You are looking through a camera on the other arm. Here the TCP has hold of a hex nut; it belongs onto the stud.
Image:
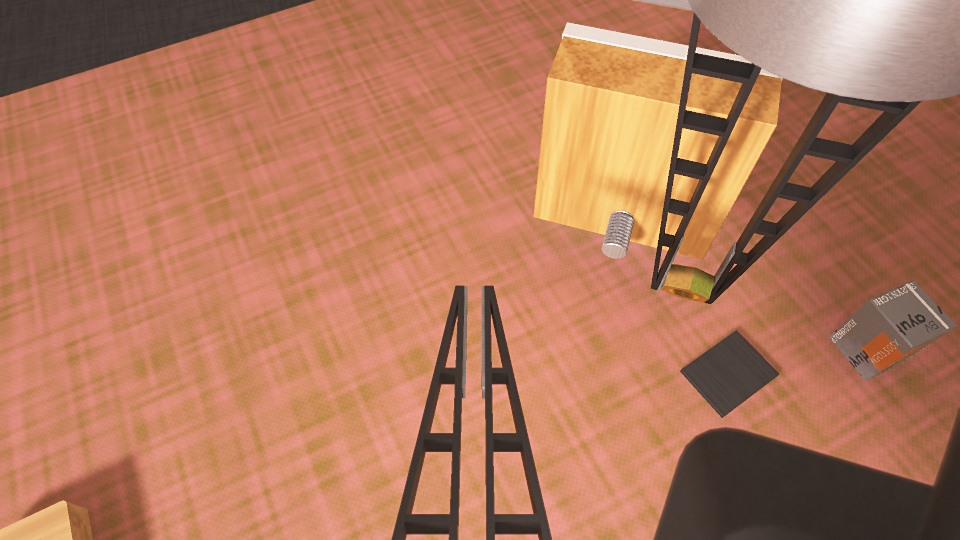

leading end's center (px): (690, 272)
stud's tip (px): (613, 251)
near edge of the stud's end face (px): (614, 244)
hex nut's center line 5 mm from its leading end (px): (686, 285)
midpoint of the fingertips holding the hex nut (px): (681, 291)
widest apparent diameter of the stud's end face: 25 px
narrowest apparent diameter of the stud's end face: 14 px
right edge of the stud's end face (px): (626, 254)
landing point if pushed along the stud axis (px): (692, 261)
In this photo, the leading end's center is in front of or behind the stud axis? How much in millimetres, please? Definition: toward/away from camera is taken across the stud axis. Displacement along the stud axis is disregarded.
3.4 mm in front
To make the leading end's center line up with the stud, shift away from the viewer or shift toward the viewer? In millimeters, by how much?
3.4 mm away
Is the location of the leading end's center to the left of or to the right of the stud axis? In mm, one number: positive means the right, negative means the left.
+28.8
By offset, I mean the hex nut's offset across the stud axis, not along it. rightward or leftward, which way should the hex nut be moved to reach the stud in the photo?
leftward
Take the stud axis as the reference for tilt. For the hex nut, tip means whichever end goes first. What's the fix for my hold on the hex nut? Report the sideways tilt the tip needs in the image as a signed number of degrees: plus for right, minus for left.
-5°
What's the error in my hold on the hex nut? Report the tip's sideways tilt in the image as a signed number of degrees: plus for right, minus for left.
5°
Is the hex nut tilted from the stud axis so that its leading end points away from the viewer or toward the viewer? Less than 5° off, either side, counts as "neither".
toward
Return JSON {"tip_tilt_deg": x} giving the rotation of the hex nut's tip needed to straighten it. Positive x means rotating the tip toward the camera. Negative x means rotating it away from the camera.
{"tip_tilt_deg": -21}
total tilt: 21°
